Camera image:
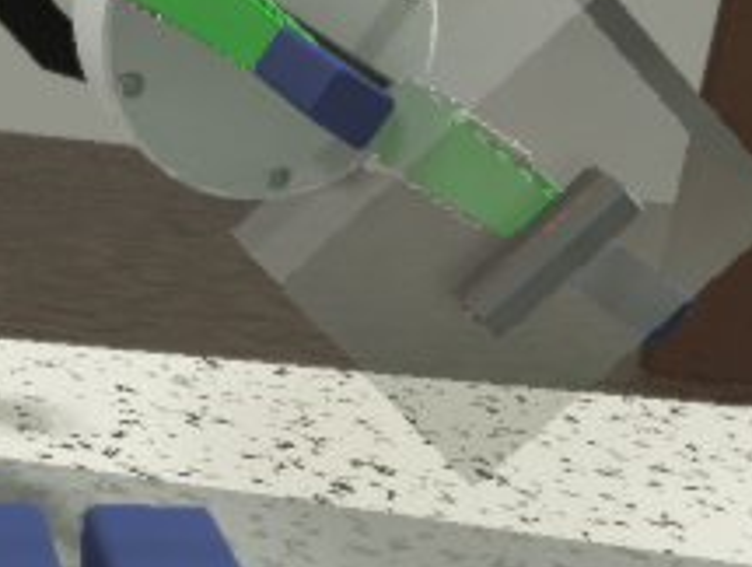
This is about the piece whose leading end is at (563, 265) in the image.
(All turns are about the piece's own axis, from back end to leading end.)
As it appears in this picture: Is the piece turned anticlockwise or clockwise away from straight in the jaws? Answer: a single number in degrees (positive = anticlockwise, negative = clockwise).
-13
